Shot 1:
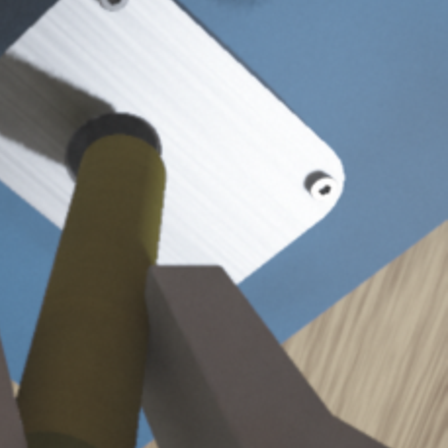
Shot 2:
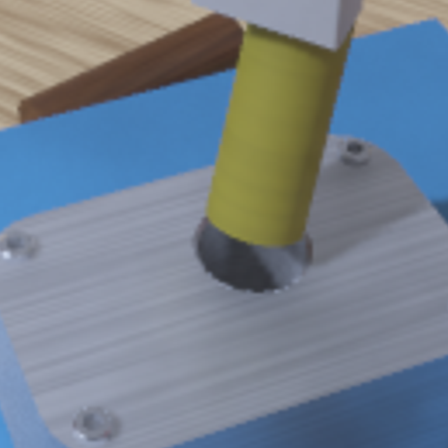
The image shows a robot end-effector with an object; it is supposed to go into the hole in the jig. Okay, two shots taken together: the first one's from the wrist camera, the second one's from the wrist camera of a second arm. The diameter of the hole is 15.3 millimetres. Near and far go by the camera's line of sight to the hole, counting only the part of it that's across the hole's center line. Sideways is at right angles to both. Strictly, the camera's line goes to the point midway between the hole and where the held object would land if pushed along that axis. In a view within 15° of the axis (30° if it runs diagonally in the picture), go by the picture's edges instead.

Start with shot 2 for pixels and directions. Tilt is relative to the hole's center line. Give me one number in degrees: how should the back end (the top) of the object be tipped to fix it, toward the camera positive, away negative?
+21°
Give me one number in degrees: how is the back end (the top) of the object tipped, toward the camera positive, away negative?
-21°
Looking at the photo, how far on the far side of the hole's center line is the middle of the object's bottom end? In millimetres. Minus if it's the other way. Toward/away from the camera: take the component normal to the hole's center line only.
0
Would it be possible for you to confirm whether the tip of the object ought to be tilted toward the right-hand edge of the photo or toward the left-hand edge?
It ought to be tilted toward the right-hand edge.
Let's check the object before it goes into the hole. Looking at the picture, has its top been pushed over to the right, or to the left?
Right
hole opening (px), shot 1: (113, 154)
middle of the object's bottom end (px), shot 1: (123, 172)
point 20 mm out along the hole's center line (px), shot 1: (150, 224)
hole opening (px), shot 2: (252, 245)
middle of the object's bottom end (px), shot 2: (254, 220)
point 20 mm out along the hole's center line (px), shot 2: (262, 144)
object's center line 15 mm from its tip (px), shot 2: (277, 122)
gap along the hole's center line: 5 mm
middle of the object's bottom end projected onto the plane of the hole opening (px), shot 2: (252, 246)
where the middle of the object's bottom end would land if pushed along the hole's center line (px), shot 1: (113, 154)
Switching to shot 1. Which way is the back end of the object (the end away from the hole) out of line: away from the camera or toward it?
Toward it
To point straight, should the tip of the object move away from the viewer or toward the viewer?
toward
